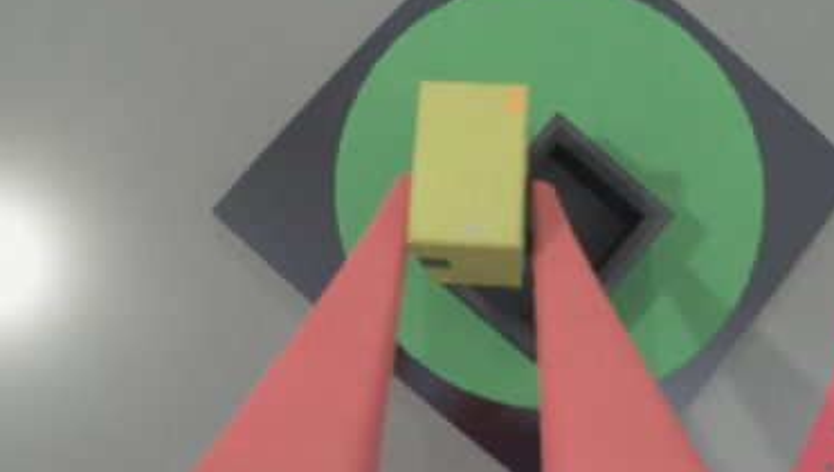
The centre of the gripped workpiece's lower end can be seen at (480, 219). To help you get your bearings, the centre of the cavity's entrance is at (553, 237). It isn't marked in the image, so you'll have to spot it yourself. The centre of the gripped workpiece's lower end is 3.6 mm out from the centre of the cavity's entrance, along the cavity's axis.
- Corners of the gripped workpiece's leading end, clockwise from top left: (444, 156), (524, 159), (518, 284), (435, 280)
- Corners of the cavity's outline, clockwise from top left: (560, 138), (648, 215), (546, 339), (454, 260)
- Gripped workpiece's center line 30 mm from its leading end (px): (471, 175)
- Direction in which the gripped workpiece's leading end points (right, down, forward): [0.00, 0.22, 0.97]
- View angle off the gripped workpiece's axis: 14 deg
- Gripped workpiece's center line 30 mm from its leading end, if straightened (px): (495, 197)
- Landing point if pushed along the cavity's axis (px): (479, 221)
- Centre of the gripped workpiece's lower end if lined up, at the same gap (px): (556, 236)
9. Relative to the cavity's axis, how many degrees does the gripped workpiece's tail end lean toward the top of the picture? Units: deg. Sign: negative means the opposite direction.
+7
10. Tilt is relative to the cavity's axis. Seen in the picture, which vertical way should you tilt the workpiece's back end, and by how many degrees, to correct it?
Down, 7°
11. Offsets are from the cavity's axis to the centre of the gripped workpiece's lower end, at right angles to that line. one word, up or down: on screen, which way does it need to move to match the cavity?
down
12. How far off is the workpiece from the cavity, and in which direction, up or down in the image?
3.1 mm up
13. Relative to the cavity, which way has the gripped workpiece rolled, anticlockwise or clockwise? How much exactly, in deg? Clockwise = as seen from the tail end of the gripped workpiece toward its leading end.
Anticlockwise, 37 deg
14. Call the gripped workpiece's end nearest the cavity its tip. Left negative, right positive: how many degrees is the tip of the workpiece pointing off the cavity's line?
7°
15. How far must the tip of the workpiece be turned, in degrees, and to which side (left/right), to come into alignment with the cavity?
7 degrees, left
